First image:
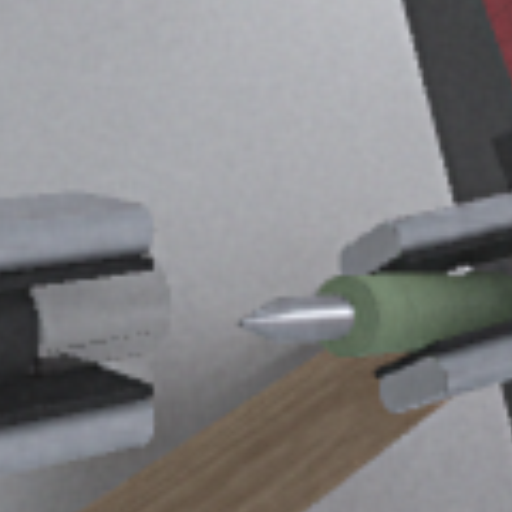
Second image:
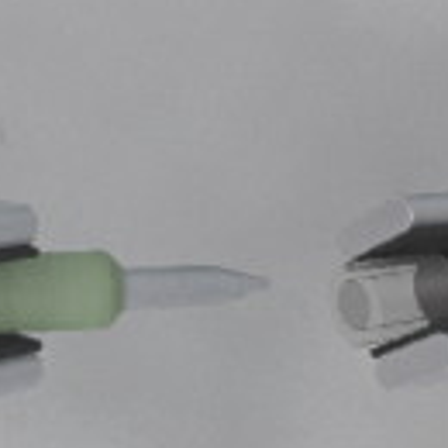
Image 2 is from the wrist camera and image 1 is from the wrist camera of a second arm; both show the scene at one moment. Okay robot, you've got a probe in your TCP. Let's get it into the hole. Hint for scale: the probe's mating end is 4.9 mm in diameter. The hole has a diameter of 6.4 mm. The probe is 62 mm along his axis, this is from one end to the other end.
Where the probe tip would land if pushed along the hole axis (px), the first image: (146, 342)
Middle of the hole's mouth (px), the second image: (353, 305)
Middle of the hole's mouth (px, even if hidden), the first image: (142, 299)
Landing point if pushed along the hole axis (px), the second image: (347, 272)
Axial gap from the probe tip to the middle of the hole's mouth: 11.6 mm
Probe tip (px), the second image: (272, 283)
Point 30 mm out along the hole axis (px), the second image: (145, 339)

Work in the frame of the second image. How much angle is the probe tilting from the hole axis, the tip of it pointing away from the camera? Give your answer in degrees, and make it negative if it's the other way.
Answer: -18.2

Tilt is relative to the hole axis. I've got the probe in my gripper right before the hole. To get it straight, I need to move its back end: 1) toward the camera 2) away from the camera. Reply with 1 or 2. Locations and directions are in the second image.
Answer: 1
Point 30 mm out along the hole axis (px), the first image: (368, 258)
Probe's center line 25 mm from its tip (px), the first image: (365, 314)

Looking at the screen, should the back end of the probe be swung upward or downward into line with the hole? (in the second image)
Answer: downward
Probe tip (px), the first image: (240, 323)

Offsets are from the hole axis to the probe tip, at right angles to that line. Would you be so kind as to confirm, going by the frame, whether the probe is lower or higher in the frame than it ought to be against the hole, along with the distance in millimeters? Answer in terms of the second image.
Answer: Higher, 4.1 mm

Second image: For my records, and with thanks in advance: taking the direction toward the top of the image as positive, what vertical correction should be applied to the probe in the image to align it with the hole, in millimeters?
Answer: -4.1 mm
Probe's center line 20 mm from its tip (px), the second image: (109, 289)
